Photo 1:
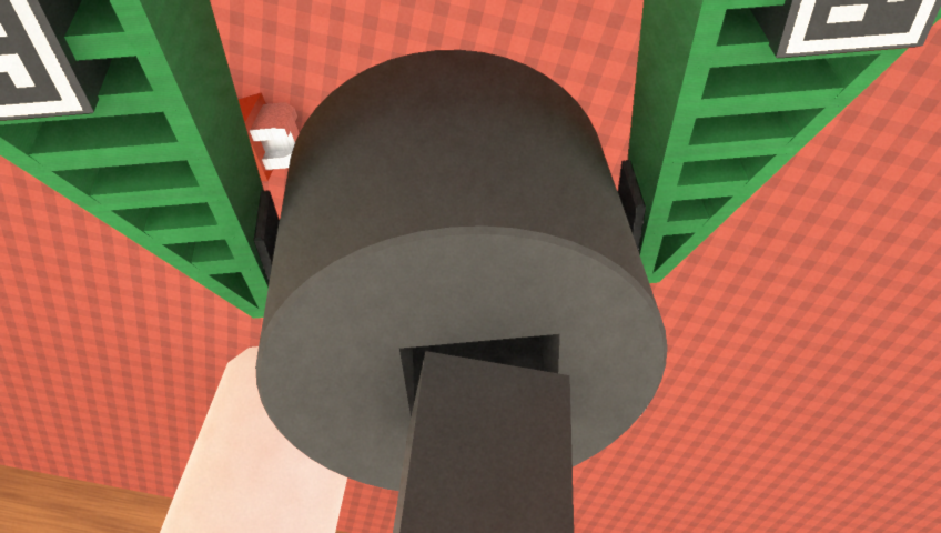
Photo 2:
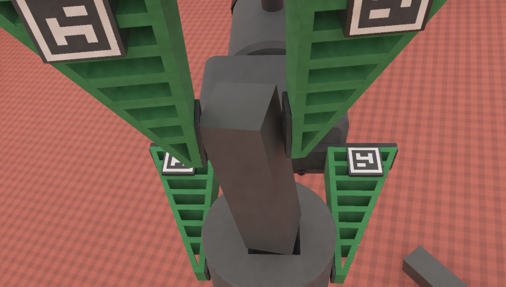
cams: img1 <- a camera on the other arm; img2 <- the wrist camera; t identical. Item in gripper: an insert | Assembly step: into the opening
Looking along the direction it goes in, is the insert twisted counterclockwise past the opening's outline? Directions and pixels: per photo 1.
No.
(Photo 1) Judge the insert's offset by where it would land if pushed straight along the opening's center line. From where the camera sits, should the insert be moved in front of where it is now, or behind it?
in front
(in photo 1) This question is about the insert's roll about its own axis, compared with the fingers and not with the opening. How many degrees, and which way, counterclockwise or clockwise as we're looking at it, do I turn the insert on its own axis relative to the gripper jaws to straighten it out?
20 degrees counterclockwise
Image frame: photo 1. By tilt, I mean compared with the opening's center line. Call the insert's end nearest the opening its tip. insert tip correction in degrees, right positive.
-8
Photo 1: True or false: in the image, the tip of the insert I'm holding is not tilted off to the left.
True
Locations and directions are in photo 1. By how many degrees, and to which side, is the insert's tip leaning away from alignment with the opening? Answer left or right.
8 degrees, right
